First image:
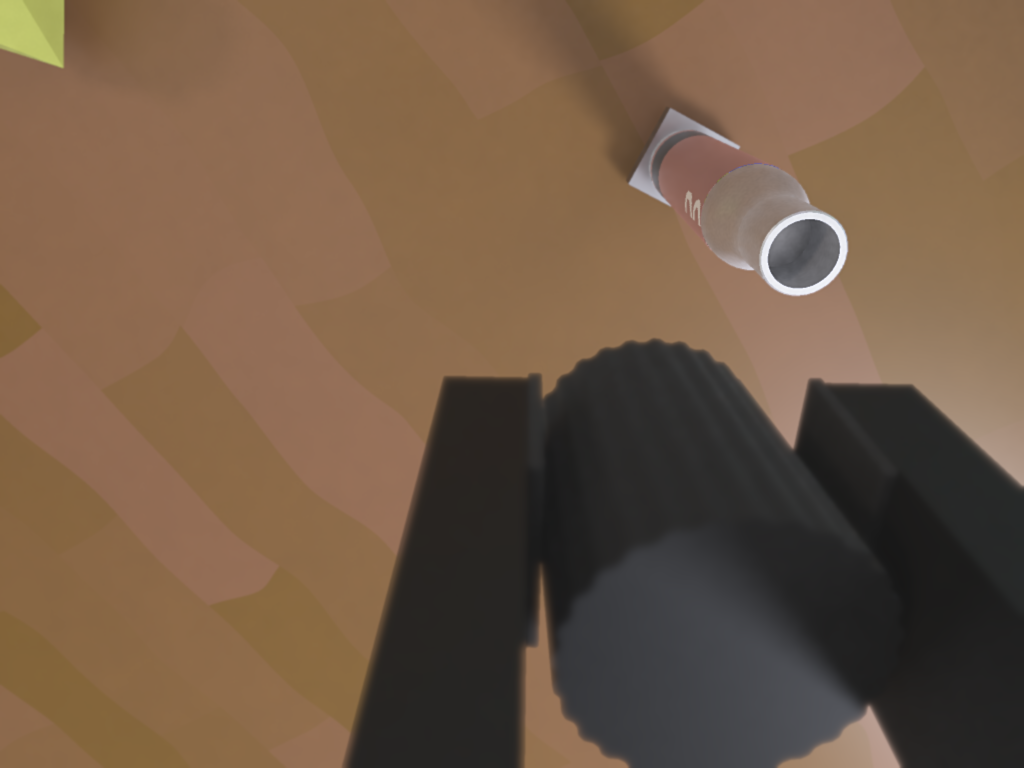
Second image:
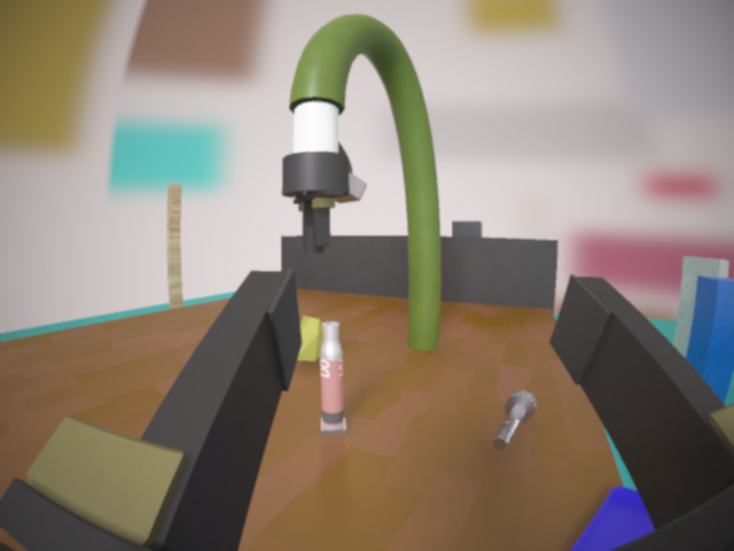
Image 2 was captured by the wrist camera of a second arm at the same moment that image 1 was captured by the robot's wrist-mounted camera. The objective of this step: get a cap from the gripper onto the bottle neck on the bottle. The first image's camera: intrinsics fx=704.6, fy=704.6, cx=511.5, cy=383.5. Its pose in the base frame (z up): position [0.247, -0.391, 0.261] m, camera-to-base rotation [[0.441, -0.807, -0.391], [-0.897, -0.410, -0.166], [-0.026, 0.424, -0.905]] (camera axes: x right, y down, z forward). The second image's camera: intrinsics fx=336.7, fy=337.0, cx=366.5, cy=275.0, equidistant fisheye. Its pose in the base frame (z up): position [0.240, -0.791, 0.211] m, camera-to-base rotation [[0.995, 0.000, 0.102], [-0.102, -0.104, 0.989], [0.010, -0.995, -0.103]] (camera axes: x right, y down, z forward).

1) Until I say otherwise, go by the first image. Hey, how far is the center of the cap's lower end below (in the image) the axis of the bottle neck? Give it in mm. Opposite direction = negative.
1

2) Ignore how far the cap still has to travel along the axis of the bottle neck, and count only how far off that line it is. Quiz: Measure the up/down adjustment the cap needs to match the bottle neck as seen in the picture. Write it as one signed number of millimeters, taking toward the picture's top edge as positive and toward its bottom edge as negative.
+1 mm

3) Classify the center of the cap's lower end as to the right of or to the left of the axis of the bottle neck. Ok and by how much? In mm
Left, 41 mm

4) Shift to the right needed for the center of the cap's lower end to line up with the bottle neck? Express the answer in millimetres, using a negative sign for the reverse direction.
41

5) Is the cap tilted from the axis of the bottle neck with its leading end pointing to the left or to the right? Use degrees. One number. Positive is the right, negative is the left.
-3
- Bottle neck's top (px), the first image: (803, 254)
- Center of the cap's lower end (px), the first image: (642, 443)
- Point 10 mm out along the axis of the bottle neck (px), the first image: (823, 268)
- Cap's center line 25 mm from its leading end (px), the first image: (710, 621)
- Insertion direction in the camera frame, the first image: [0.03, -0.42, 0.91]
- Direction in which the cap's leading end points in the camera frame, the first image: [-0.02, -0.42, 0.91]
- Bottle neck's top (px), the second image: (331, 323)
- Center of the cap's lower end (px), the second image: (313, 252)
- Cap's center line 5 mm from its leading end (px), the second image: (313, 248)
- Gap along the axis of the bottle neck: 71 mm
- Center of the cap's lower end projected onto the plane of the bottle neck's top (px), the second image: (314, 315)
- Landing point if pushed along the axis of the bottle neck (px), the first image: (590, 259)

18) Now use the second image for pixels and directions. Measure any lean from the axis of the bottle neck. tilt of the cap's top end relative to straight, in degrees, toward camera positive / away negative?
+3°
